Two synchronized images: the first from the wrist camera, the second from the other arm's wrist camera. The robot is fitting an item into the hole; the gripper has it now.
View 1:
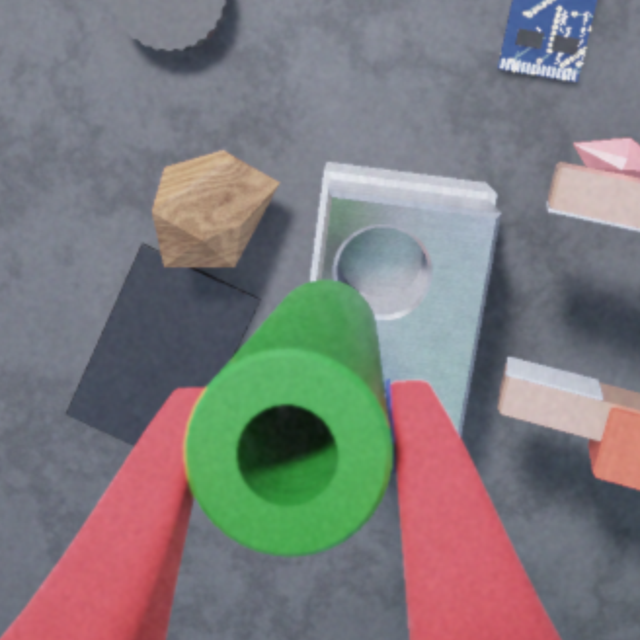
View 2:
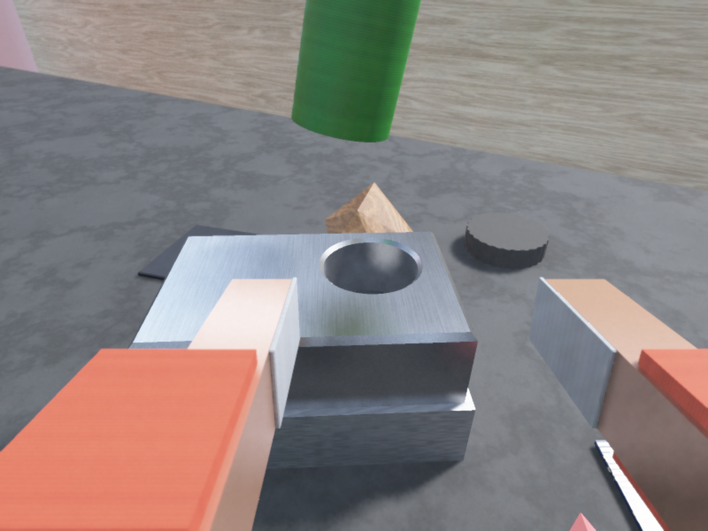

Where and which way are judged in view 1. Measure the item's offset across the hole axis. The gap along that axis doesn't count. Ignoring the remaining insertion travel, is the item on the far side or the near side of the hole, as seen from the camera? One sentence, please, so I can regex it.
It is on the far side.
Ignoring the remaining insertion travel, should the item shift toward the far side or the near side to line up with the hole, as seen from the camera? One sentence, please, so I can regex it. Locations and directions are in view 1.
It should shift toward the near side.
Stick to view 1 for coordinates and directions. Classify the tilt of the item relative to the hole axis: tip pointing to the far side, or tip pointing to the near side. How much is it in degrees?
11 deg to the far side
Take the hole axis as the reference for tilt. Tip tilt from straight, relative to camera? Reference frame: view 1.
11° away from the camera.
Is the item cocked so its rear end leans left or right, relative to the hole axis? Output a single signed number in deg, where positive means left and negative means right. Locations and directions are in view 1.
0
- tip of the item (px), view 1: (324, 331)
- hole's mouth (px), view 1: (382, 272)
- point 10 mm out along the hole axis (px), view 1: (383, 281)
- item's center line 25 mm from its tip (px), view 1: (320, 346)
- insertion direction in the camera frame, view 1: [0.05, -0.21, 0.98]
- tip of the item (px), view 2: (340, 125)
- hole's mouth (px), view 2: (370, 263)
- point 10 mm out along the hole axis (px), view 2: (371, 237)
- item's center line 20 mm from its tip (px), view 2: (352, 58)
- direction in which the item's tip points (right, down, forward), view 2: [-0.20, 0.84, 0.50]
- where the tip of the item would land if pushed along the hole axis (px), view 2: (341, 237)
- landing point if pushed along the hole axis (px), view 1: (329, 291)
